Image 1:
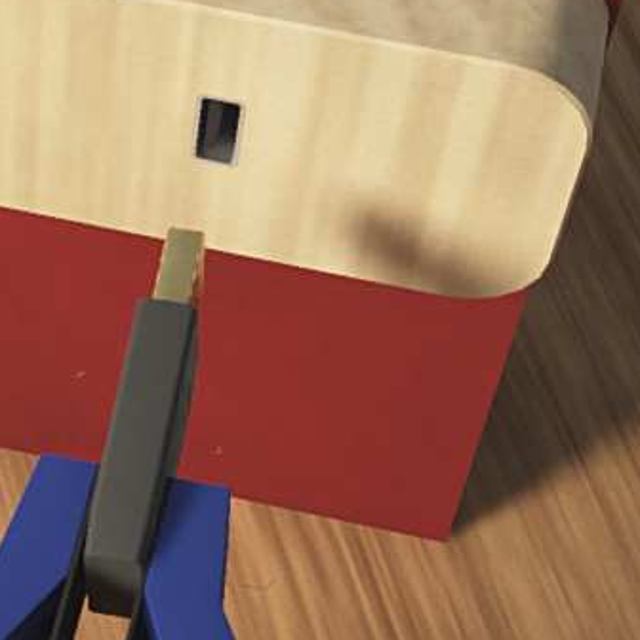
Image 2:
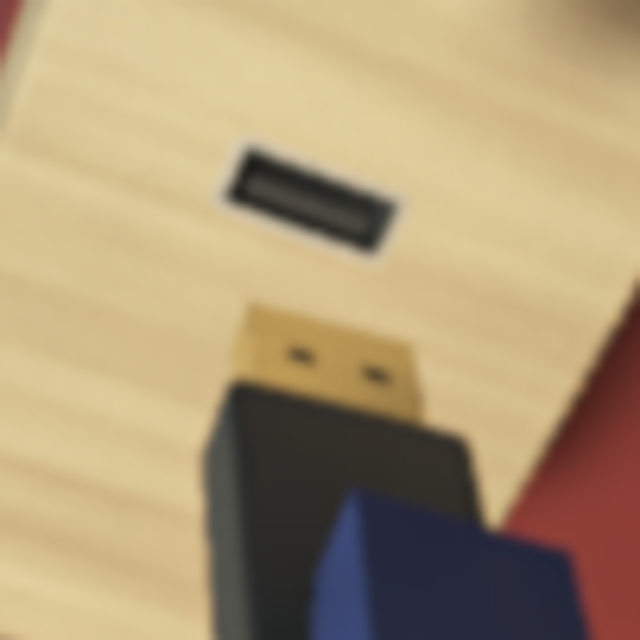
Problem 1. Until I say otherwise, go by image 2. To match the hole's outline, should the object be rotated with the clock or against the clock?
with

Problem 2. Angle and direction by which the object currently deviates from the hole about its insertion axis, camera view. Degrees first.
4° counterclockwise

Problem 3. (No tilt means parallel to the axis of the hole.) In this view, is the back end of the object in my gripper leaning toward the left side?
No

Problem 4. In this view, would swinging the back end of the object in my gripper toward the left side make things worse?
No
